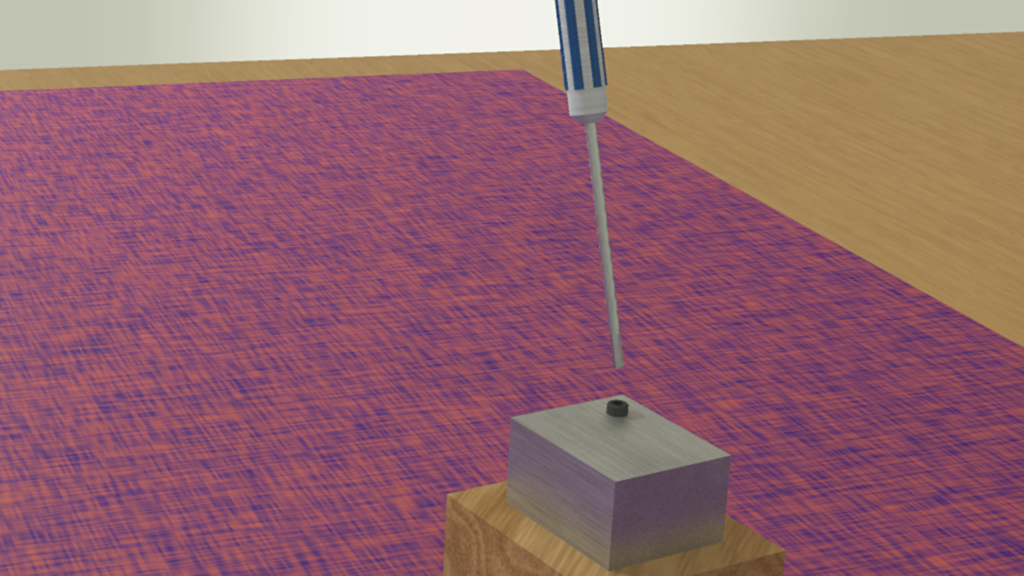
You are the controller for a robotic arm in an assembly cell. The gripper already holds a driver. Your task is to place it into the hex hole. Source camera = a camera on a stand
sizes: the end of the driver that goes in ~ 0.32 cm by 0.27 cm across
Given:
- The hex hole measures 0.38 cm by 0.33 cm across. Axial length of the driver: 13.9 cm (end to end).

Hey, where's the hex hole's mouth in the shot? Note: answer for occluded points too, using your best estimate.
[617, 403]
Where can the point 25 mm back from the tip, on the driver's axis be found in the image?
[608, 282]
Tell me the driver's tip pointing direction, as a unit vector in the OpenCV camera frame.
[0.12, 0.98, 0.14]
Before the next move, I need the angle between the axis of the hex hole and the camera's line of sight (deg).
69
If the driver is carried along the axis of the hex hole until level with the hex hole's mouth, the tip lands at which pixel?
[615, 405]
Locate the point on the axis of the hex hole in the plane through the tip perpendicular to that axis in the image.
[620, 364]
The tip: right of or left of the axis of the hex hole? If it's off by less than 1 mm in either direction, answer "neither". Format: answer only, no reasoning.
neither
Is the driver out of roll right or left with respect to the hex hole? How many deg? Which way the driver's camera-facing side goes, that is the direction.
Unclear from this view: probably between 42 deg left and 1 deg right. I'd look again from closer, or from another side.
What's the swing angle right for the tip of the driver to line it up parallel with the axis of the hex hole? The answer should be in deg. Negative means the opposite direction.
-11
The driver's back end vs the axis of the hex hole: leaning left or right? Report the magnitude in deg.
11 deg left
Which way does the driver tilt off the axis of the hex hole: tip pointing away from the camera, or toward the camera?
Toward
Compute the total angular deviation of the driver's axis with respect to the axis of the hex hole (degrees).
14
